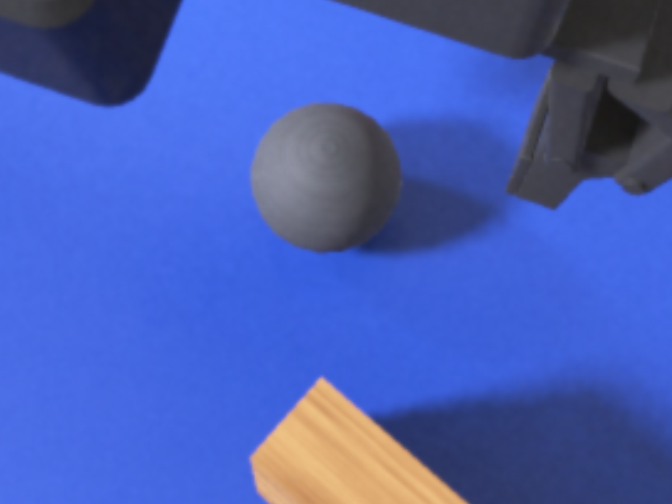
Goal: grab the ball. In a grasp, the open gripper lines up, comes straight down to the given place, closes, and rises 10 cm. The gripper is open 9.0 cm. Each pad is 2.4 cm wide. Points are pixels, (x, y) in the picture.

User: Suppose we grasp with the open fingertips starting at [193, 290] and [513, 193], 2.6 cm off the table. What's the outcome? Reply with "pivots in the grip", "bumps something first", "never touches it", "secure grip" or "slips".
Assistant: slips
